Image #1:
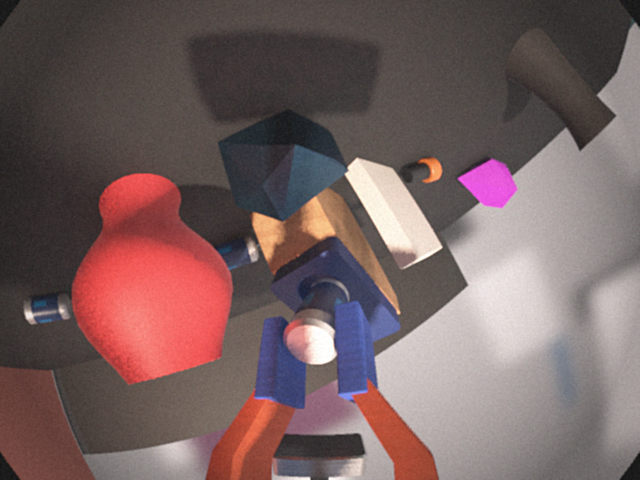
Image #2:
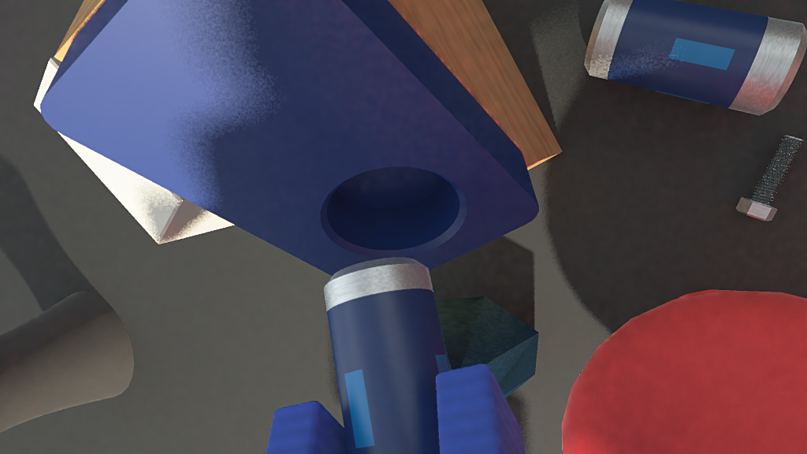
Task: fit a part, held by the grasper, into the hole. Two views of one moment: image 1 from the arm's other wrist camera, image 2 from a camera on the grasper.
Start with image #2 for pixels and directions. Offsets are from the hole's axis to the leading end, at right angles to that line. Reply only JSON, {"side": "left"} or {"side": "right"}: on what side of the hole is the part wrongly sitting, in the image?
{"side": "left"}

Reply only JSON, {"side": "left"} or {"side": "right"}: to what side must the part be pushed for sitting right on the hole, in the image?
{"side": "right"}

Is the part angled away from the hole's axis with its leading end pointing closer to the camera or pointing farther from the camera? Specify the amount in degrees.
18° closer

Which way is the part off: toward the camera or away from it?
Away from the camera, 6.7 mm.

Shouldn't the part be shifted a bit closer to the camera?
Yes

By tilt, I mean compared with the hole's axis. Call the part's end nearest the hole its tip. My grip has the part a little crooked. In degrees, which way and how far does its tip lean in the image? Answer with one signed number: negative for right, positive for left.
6°

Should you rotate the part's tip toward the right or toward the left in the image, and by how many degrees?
Toward the right, 6°

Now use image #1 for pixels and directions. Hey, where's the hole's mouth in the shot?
[321, 293]

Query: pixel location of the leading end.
[328, 296]

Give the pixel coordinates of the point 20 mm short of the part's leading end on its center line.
[322, 313]

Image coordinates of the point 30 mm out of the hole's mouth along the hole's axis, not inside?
[317, 333]

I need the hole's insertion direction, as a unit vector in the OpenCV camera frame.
[0.08, -0.49, 0.87]

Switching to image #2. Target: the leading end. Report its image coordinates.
[374, 271]

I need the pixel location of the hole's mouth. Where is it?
[394, 217]

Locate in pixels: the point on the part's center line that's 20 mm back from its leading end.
[392, 367]

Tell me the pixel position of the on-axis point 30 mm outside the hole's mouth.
[406, 351]

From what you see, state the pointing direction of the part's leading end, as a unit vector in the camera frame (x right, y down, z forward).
[-0.19, -0.93, 0.31]

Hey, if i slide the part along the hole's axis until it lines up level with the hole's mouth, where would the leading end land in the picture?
[373, 237]

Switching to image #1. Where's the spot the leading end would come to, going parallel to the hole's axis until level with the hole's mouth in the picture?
[329, 285]

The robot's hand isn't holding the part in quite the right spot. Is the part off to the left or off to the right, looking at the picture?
It's off to the right.

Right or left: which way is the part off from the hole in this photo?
It's off to the right.

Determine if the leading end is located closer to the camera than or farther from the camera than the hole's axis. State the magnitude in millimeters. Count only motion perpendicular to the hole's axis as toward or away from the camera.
7.0 mm closer

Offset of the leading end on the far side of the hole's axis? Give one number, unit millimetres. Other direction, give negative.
-7.0
